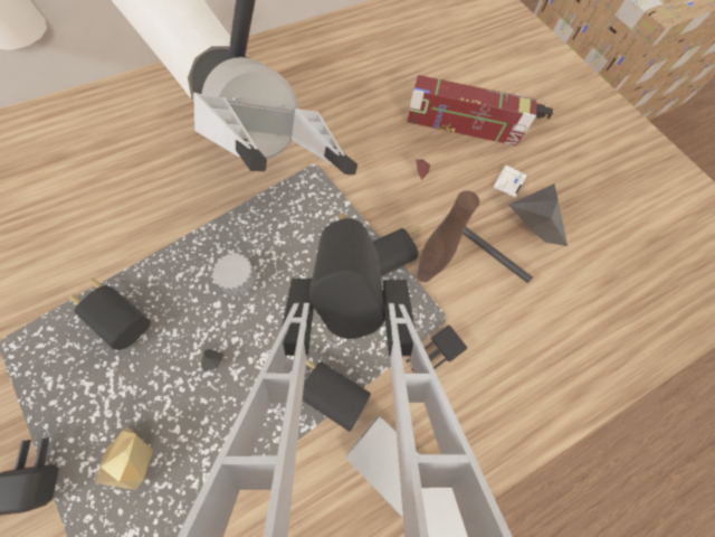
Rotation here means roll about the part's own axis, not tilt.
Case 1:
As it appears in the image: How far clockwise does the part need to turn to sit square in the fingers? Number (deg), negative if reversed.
25
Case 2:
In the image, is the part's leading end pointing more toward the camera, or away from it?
Away
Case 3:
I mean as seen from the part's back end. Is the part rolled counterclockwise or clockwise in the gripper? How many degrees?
Counterclockwise, 25°
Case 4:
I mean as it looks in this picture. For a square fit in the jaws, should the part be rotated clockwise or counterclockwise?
Clockwise
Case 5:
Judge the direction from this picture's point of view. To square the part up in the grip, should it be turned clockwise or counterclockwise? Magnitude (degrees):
Clockwise, 25°
